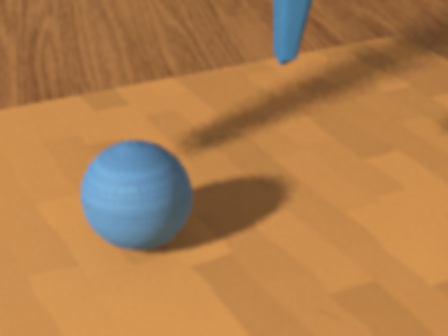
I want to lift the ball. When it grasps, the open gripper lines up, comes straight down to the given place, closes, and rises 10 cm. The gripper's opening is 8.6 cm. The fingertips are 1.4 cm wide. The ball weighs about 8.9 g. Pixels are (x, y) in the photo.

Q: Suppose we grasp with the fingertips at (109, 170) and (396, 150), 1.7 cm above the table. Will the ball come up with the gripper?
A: No.
